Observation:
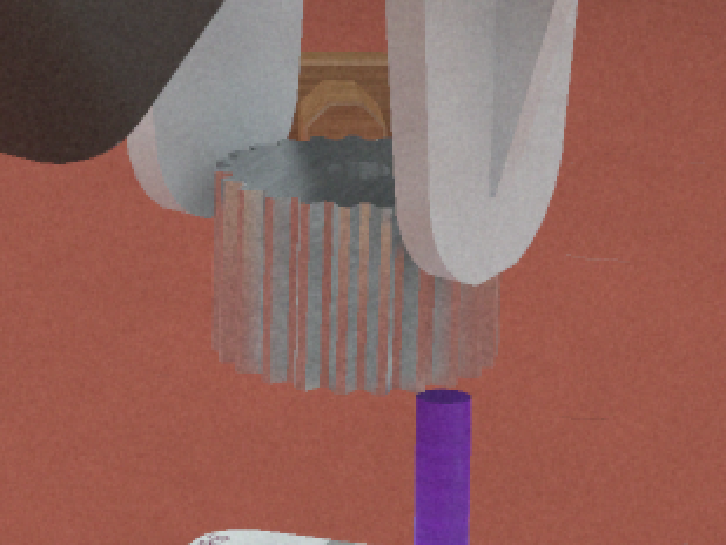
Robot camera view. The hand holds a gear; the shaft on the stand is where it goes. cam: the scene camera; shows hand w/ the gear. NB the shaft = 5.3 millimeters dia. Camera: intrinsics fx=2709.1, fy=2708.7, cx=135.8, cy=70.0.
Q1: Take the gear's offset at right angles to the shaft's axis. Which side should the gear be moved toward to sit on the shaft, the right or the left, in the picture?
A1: right
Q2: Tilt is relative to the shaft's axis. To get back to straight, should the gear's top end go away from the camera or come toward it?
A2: Away
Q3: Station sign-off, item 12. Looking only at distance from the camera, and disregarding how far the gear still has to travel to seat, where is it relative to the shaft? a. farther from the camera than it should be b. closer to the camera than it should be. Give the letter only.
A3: a
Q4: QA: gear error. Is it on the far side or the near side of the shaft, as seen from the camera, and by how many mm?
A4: Far side, 3.0 mm
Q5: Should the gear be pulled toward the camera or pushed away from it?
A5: pulled
